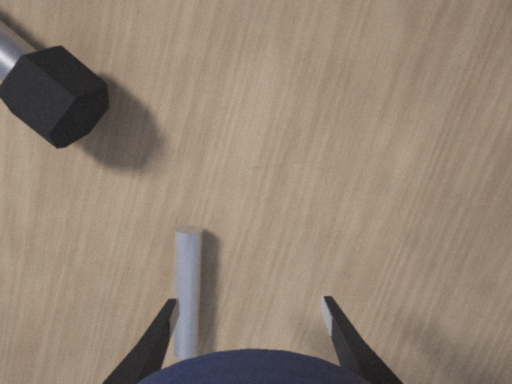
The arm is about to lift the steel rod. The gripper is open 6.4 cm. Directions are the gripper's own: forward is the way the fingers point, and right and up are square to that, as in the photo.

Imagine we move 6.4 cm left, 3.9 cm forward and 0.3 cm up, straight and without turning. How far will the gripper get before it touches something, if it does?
All the way

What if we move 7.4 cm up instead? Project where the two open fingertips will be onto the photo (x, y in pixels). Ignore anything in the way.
(170, 138) and (327, 137)

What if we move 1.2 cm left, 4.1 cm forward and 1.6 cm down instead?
(173, 293) and (285, 292)

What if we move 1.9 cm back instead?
(169, 331) and (331, 328)

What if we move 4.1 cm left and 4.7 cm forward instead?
(124, 264) and (235, 263)

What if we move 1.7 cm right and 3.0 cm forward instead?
(221, 275) and (340, 274)

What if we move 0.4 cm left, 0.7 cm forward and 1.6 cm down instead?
(175, 329) and (309, 327)

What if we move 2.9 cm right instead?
(243, 304) and (384, 302)
